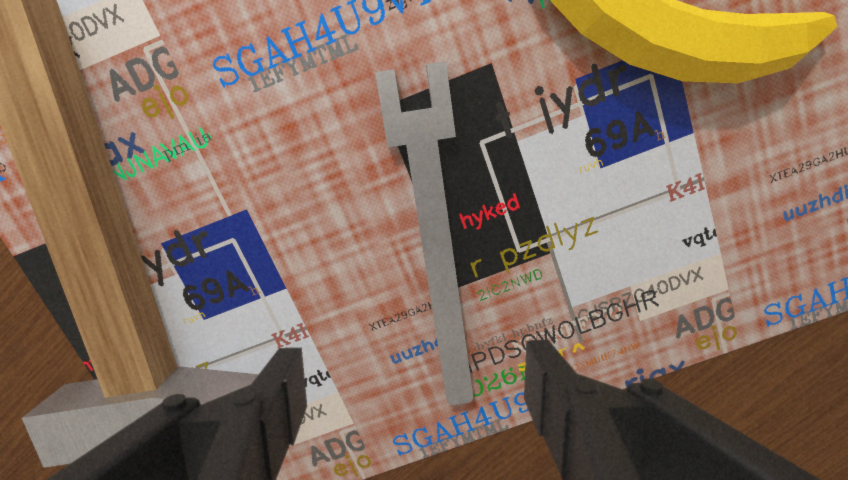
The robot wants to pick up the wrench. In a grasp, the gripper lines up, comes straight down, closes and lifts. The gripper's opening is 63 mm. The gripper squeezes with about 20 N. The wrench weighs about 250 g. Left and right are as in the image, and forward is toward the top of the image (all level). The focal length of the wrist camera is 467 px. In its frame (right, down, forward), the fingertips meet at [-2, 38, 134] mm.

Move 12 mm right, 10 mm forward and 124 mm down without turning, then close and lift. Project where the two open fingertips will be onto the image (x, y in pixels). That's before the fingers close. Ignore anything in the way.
[376, 234] and [493, 231]

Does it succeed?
Yes
